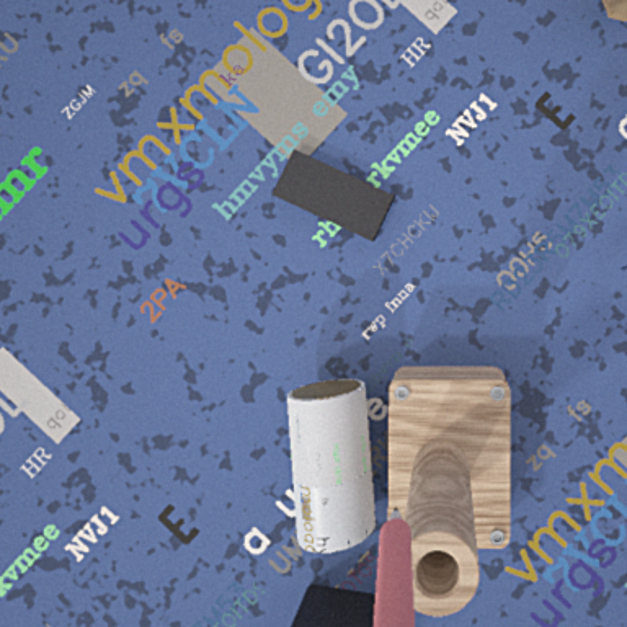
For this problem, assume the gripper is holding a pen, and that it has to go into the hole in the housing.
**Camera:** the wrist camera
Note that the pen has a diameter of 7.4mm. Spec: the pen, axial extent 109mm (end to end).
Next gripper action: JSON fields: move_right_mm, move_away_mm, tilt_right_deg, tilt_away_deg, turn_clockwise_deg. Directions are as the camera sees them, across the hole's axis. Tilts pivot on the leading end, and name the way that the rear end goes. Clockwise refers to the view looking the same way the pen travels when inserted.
{"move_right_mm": 13.2, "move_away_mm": 21.4, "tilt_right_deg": -6, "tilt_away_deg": 1, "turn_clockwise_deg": 0}
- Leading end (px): [396, 508]
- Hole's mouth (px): [437, 574]
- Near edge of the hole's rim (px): [440, 552]
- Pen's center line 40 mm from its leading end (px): [394, 622]
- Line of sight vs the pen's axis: 26.9 deg

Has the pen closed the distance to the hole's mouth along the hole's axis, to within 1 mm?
No
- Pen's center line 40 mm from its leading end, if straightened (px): [372, 625]
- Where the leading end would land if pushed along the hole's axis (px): [399, 492]
